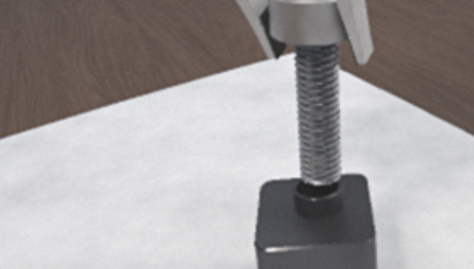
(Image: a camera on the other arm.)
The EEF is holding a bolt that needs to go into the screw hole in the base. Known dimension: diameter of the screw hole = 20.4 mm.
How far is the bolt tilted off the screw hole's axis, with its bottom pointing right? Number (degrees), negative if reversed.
-3
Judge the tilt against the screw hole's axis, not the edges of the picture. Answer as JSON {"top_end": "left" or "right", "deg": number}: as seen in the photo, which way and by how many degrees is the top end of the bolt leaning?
{"top_end": "right", "deg": 3}
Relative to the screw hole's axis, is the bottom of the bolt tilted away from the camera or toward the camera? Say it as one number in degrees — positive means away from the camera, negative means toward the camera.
2
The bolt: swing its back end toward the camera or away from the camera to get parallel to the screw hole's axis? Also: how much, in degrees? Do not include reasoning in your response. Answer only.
2° away
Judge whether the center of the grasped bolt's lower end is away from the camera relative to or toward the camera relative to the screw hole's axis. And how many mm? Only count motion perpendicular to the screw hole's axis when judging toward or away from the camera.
0 mm
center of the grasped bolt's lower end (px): [320, 175]
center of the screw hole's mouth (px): [317, 186]
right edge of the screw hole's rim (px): [338, 184]
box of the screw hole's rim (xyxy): [296, 176, 338, 197]
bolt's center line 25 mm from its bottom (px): [319, 127]
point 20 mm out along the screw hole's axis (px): [313, 148]
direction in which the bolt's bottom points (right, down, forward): [0.10, 0.85, 0.51]
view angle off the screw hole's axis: 61°
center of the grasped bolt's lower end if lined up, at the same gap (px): [316, 175]
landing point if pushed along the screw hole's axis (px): [321, 185]
